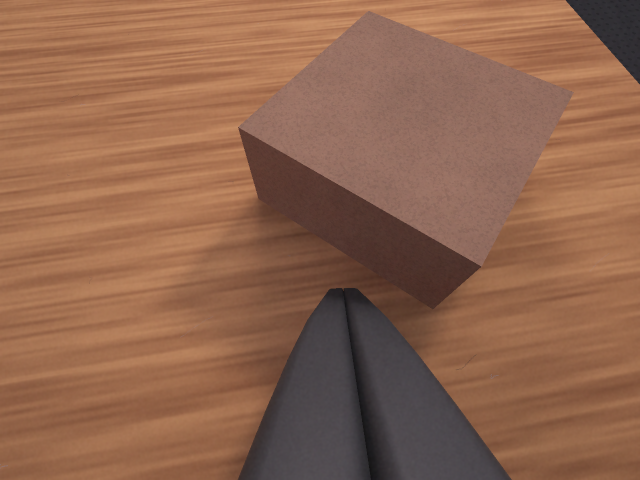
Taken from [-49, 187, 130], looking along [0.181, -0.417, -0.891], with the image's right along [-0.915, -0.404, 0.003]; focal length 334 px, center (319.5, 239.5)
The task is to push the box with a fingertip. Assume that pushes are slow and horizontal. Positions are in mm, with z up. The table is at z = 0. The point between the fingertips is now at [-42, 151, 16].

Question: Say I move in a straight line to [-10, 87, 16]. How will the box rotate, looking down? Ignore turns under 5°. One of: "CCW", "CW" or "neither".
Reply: CW

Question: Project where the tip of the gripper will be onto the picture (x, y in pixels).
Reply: [330, 142]

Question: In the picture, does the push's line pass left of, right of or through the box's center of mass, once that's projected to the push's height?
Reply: Left of it

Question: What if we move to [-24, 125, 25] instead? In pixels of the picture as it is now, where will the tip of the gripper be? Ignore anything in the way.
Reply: [326, 208]

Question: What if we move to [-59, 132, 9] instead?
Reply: [401, 274]
